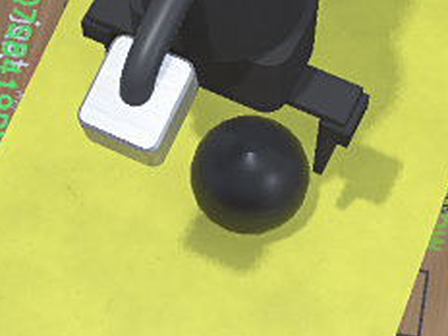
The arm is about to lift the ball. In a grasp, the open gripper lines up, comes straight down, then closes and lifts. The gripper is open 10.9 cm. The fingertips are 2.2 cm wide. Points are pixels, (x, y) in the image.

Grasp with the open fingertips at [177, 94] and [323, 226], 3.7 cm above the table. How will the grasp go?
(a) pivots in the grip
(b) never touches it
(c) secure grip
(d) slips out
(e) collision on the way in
c
